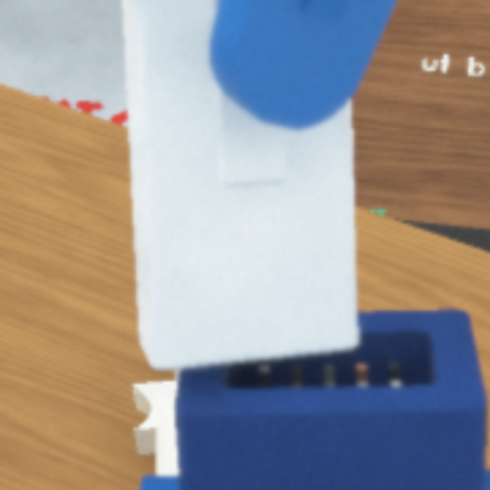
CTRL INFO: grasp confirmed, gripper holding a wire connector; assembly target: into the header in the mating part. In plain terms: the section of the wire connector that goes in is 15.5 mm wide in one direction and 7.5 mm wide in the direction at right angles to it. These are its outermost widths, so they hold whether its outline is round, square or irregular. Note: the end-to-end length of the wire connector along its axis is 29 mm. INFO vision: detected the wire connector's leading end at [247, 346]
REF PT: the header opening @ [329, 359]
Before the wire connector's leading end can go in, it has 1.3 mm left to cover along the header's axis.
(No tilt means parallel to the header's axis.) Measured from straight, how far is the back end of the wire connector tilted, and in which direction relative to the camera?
13.2°, away from the camera

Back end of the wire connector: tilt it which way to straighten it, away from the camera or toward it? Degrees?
Toward the camera, 13.2°

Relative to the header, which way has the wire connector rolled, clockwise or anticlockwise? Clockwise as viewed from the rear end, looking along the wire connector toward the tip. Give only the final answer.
anticlockwise

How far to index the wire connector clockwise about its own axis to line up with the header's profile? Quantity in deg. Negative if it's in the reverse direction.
15.3

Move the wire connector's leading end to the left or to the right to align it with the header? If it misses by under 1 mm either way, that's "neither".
right

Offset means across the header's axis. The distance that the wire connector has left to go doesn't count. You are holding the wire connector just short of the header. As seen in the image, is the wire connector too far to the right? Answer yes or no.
No

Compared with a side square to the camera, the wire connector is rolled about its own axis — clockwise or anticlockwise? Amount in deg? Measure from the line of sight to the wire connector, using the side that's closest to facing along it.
anticlockwise, 11.7 deg
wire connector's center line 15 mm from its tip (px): [240, 150]
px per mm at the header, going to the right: 13.2
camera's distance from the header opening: 10.9 cm
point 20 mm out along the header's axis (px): [323, 113]
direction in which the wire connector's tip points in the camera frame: [0.03, 0.99, 0.14]
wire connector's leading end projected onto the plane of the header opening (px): [248, 361]
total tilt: 13.2 deg
